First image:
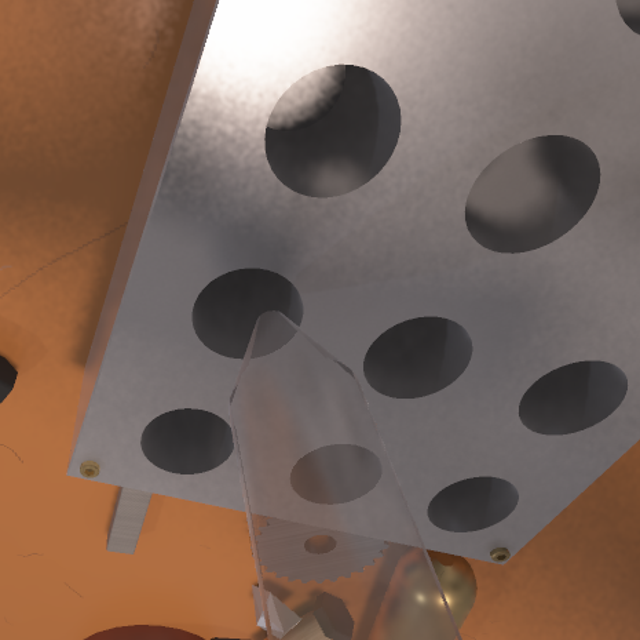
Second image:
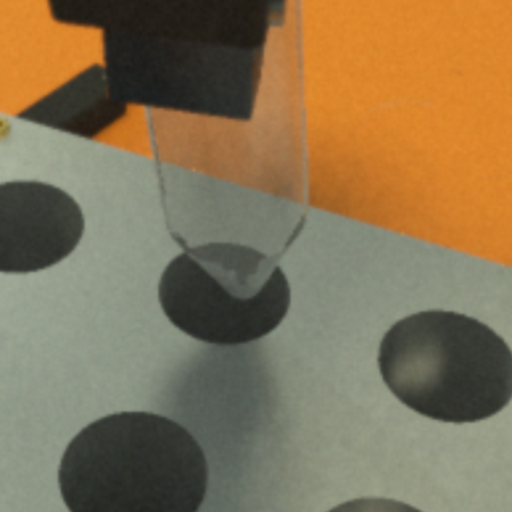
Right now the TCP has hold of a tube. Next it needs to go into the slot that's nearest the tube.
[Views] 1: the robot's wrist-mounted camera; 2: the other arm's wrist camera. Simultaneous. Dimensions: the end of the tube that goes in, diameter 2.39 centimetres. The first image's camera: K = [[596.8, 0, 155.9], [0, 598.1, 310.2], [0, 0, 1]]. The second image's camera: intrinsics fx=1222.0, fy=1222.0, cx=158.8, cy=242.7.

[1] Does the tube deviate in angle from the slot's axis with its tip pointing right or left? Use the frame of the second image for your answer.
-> right

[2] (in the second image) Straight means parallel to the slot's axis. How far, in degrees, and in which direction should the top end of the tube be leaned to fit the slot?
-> 7° to the right
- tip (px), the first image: [270, 321]

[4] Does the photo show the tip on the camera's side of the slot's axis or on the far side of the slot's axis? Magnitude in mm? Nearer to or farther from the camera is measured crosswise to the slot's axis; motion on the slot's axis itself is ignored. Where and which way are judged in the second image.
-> camera's side, 3.8 mm

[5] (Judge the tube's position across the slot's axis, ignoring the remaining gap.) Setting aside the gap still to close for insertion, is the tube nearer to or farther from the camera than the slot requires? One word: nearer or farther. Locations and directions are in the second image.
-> nearer
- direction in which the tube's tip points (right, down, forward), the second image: [0.12, 0.63, 0.77]
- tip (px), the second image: [244, 285]
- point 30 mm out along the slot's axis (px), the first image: [265, 412]
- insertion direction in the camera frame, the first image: [0.01, -0.57, 0.82]
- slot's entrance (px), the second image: [224, 291]
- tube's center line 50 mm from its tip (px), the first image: [337, 555]

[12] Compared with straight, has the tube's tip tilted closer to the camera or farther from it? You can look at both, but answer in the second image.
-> Farther from the camera.

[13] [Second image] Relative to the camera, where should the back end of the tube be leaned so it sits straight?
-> Away from the camera
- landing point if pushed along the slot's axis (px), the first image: [266, 303]
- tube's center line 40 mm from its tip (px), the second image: [227, 128]
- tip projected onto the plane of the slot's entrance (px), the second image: [241, 309]
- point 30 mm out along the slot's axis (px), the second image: [233, 176]
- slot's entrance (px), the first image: [247, 315]
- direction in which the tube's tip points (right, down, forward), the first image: [-0.05, -0.66, 0.75]

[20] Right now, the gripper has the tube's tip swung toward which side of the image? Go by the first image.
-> Left

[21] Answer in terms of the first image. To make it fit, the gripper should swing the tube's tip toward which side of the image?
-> Right
